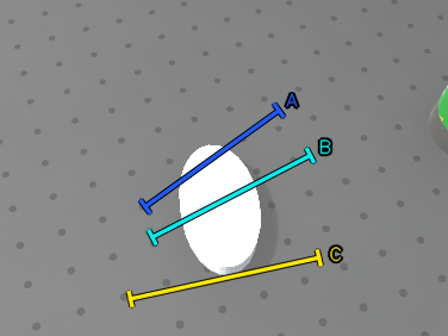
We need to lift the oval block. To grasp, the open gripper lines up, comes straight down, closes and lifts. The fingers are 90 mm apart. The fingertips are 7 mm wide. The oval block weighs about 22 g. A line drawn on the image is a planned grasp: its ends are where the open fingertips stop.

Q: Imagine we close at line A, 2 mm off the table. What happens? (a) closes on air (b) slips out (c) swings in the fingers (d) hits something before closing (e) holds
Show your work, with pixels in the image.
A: Open fingertips: (145, 206) and (278, 110)
Way in: clear.
The fingers overlap it by 10 mm from their tips.
They meet a corner or a slope.
That's too steep for friction to hold.
Answer: b
